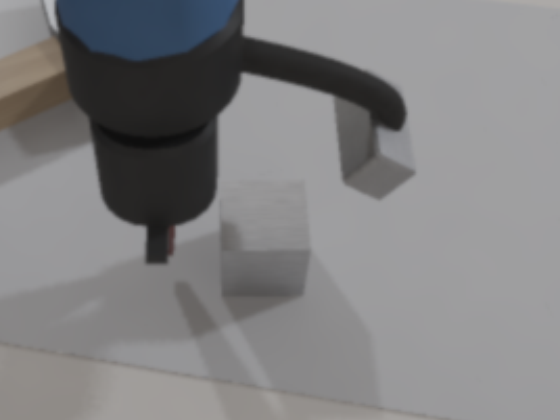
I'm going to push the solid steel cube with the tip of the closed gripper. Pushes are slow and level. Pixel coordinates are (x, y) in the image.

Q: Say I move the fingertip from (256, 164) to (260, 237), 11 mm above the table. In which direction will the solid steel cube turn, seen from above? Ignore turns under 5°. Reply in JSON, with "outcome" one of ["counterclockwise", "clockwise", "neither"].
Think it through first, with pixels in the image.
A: In the image, it goes mostly down.
The center of mass is at (262, 239). Projected to the push's height, it's at (261, 250).
The push's line passes through the center of mass.
Pushing down, through the center of mass, slides it with almost no turn.
Answer: {"outcome": "neither"}
